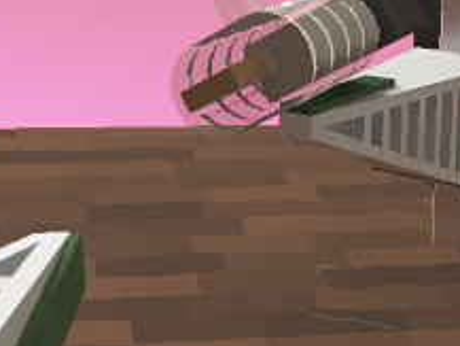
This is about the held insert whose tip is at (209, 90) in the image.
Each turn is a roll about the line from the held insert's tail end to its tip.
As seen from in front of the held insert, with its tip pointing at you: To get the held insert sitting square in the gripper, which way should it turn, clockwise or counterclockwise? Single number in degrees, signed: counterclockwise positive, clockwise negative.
-30
